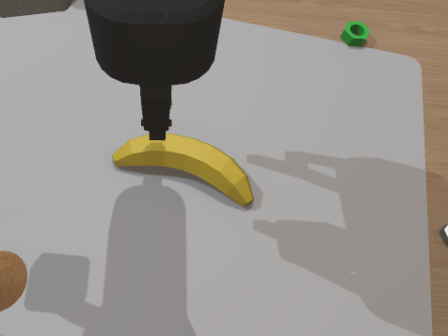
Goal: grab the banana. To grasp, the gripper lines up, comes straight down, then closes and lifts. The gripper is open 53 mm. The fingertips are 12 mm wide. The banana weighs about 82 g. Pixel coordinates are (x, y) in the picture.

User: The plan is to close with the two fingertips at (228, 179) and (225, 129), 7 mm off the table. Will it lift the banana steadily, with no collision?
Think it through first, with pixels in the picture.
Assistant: Way in: a finger hits the banana at (225, 170).
Answer: No.
